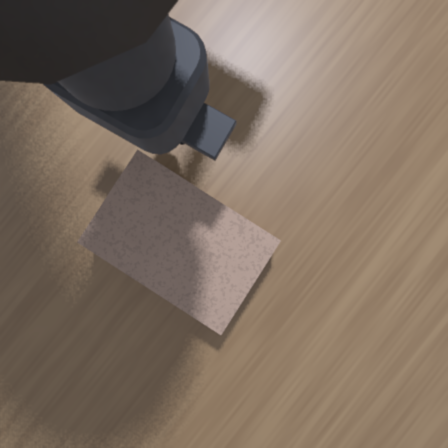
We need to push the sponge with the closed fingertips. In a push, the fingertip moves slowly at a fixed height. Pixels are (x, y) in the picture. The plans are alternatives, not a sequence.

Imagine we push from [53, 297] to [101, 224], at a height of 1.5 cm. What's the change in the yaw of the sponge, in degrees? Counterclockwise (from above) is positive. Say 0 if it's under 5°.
-12

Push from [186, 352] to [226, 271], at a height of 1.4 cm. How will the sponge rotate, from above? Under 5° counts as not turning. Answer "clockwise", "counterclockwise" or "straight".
counterclockwise

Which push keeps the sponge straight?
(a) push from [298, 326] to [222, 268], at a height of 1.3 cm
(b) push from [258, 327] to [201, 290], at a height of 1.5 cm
(a)

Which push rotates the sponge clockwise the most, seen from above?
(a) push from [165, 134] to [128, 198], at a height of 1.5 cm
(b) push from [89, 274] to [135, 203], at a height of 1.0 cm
(b)

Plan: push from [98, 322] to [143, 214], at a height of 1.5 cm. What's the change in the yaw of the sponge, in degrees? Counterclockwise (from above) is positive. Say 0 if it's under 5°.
-28

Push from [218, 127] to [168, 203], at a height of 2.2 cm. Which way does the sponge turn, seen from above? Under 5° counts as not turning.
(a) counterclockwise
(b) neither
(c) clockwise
a

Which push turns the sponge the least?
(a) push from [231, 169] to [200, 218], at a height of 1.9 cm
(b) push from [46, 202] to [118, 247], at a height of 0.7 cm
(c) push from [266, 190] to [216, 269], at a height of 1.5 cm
(a)
